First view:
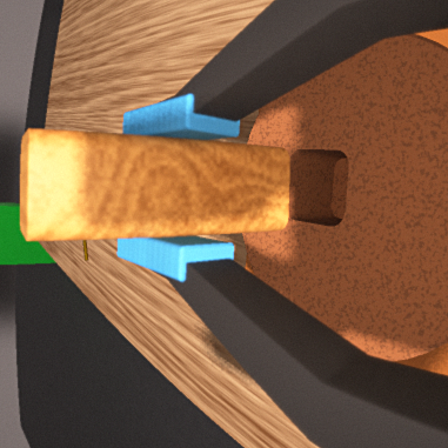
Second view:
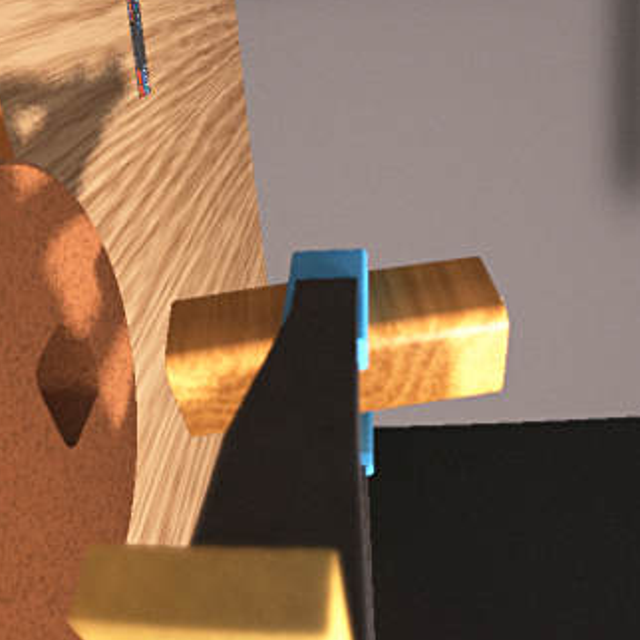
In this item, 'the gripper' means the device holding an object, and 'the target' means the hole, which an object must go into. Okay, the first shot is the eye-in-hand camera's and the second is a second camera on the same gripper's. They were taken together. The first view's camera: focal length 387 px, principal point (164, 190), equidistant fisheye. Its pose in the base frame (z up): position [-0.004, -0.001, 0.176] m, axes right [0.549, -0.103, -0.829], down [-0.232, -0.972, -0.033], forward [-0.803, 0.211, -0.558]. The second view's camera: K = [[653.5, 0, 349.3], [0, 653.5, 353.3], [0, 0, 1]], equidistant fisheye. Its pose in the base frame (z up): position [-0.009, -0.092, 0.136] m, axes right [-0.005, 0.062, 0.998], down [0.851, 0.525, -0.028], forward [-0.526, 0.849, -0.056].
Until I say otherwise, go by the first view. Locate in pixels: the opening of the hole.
(315, 186)
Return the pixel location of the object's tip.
(262, 188)
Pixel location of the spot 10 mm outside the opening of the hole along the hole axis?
(298, 185)
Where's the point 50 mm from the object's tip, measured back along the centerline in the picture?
(85, 185)
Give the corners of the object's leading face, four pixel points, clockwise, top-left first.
(240, 150), (290, 146), (288, 232), (238, 223)
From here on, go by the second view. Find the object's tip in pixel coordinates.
(182, 368)
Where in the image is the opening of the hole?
(70, 377)
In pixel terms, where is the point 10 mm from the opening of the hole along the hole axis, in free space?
(111, 376)
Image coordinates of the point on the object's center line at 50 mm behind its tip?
(423, 332)
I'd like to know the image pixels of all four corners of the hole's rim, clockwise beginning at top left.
(72, 299), (103, 381), (71, 457), (30, 372)
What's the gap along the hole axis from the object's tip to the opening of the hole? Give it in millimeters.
26 mm
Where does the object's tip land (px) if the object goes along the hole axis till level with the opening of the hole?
(68, 371)
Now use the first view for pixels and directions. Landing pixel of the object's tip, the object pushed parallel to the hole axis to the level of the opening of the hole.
(314, 191)
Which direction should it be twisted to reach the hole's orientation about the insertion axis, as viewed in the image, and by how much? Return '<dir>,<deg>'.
clockwise,3
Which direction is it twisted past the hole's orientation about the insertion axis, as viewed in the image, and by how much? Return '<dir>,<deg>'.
counterclockwise,3
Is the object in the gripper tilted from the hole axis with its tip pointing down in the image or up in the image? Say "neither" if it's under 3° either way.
neither
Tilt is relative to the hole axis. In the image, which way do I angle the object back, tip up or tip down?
Tip down
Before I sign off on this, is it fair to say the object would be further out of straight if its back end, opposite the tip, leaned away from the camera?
Yes
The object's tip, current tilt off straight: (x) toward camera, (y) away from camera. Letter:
x
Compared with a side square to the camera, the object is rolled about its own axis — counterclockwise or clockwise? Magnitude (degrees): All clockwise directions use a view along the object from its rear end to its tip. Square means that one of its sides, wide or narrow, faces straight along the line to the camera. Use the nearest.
Clockwise, 1°
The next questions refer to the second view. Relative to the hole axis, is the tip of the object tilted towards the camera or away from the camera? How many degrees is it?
Towards, 5°
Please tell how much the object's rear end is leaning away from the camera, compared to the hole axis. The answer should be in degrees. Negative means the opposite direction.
5
